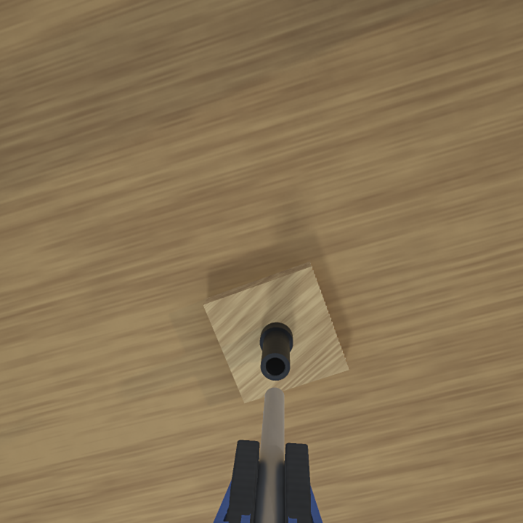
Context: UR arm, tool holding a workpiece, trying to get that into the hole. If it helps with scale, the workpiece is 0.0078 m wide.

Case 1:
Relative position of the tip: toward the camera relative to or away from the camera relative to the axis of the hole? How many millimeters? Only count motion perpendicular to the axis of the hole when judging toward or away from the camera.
Toward, 4 mm
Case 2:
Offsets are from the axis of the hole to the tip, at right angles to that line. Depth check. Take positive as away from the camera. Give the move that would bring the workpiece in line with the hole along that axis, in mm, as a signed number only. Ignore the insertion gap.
+4
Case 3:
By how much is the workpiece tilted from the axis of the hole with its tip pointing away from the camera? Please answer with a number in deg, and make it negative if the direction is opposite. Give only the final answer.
0
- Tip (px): [274, 396]
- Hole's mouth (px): [275, 367]
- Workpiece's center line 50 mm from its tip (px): [270, 486]
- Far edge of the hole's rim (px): [274, 375]
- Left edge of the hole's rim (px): [265, 366]
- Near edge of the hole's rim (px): [275, 358]
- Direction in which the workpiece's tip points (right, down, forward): [0.05, -0.21, 0.98]
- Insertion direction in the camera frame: [0.05, -0.21, 0.98]
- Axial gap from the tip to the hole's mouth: 35 mm
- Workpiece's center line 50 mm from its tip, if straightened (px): [270, 486]
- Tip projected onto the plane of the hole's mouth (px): [276, 358]
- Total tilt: 0 degrees
